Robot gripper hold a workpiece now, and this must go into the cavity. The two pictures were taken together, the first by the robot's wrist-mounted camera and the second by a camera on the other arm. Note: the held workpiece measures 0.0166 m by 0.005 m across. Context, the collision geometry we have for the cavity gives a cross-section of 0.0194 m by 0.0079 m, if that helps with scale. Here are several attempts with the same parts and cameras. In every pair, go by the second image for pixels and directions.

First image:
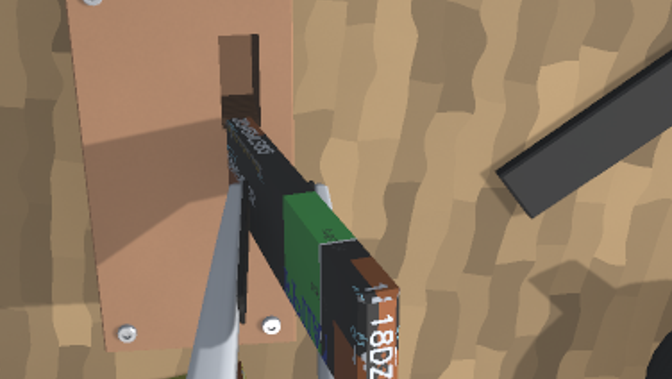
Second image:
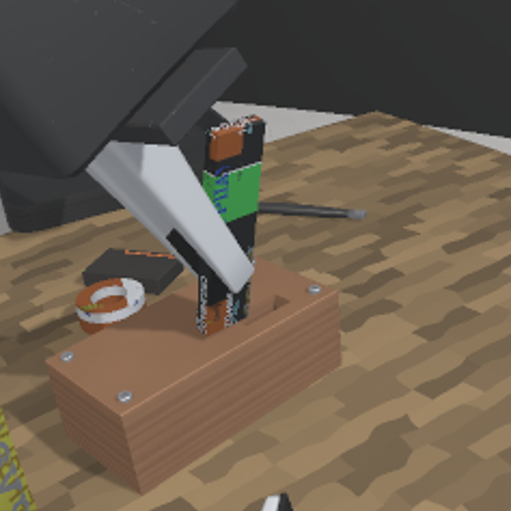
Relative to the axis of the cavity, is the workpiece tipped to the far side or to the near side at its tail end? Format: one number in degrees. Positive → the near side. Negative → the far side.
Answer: 6
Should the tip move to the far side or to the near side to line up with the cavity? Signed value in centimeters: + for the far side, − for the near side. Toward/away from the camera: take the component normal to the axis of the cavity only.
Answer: 0.87
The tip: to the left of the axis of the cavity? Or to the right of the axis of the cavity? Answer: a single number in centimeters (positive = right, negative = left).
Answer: -1.25
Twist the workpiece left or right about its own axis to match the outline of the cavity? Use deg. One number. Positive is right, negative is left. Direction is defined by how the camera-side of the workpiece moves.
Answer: 0
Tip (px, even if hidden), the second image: (223, 324)
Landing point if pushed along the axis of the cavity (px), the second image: (223, 328)

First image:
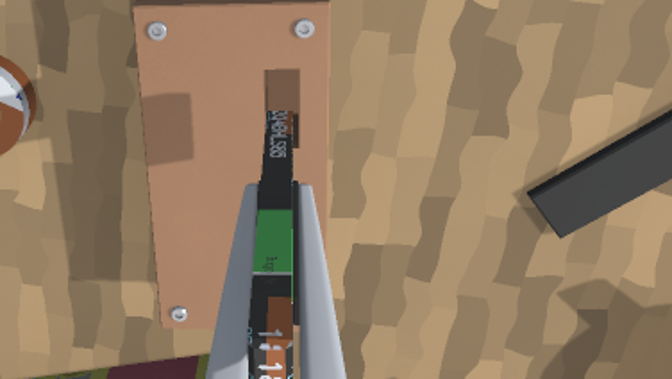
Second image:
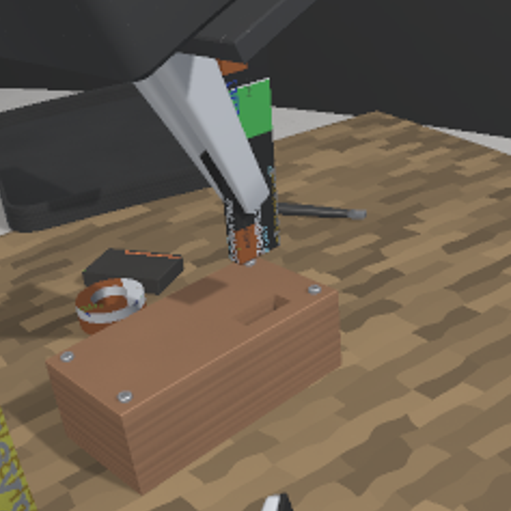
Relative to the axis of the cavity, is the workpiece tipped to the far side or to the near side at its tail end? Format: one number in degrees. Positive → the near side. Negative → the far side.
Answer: 0
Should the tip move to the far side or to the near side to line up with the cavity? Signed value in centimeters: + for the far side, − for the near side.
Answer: 0.00
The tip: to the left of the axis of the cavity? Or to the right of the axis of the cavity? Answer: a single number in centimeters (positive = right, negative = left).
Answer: 0.00
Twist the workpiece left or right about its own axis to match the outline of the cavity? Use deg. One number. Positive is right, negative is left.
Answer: 0
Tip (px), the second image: (255, 254)
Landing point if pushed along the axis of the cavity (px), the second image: (261, 309)
